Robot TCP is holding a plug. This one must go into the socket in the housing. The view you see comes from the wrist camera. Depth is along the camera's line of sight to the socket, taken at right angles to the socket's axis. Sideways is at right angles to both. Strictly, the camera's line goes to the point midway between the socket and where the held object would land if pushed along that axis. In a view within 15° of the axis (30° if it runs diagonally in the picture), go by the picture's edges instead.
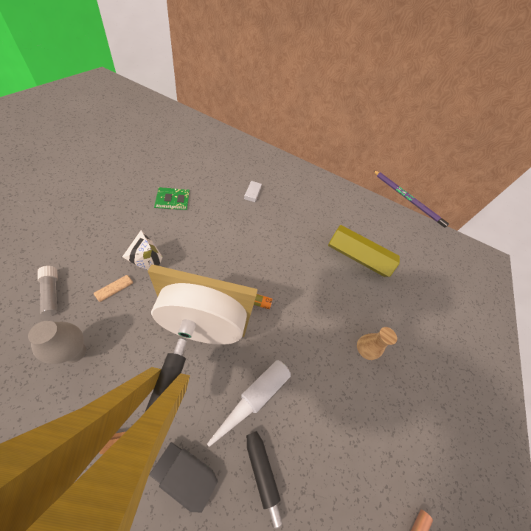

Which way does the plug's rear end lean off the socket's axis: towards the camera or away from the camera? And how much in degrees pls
Towards, 0.1°

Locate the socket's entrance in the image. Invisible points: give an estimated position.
x=184, y=335

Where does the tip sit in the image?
x=183, y=339

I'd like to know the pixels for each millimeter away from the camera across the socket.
0.5

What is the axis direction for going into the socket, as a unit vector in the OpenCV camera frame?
[0.17, -0.80, 0.58]

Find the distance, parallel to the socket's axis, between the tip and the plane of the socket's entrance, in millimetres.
3 mm

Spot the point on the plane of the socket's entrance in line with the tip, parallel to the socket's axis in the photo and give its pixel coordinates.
x=184, y=335

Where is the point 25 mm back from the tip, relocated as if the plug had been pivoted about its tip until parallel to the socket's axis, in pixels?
x=168, y=380

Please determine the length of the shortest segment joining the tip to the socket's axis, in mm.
0 mm
